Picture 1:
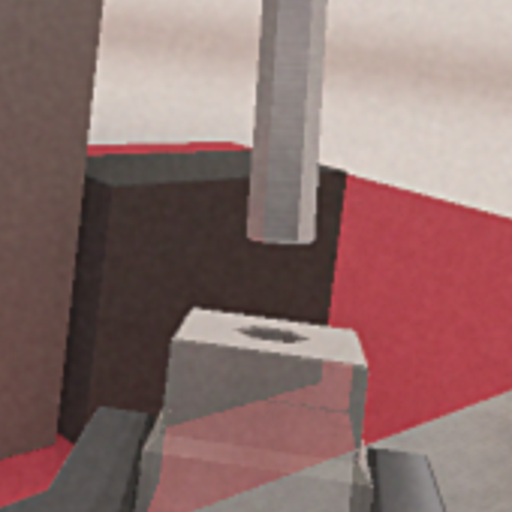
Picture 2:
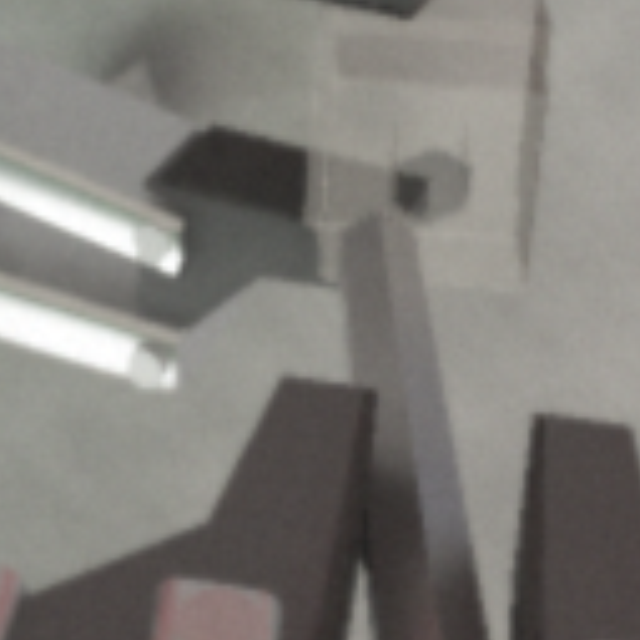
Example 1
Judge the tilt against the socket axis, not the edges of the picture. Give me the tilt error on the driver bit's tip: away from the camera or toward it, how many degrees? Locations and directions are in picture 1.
Toward the camera, 2.8°
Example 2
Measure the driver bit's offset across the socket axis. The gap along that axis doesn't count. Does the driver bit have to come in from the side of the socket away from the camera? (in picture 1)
No
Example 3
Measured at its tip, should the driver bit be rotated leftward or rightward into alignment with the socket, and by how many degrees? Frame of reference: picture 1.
Leftward, 3.0°
